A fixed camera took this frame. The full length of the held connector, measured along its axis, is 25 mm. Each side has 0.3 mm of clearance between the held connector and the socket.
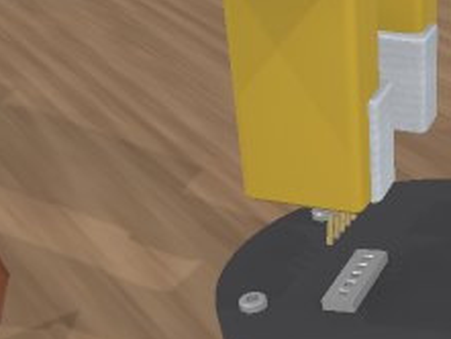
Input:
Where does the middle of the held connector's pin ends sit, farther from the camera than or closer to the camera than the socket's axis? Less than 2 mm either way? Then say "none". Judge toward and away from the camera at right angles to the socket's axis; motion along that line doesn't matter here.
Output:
none
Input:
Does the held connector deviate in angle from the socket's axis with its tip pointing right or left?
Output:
left
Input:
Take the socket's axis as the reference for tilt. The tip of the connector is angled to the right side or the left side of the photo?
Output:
It is angled to the left side.
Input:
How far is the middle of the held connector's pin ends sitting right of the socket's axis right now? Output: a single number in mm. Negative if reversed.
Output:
-1
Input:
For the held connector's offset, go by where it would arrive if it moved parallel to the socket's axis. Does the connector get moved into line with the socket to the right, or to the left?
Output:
right
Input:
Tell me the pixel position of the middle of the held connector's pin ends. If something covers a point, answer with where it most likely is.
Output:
[341, 230]
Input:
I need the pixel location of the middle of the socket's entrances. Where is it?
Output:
[355, 274]
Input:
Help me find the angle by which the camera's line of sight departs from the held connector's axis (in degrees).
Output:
66
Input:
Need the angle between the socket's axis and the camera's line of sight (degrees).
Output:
60
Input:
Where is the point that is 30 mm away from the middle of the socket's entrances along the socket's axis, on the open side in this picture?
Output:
[334, 140]
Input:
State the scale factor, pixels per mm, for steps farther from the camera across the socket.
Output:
2.4
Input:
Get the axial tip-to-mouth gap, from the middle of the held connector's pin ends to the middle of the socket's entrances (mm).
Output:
10
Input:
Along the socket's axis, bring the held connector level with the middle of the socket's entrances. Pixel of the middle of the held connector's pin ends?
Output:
[348, 272]
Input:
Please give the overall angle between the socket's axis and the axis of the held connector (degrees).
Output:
12
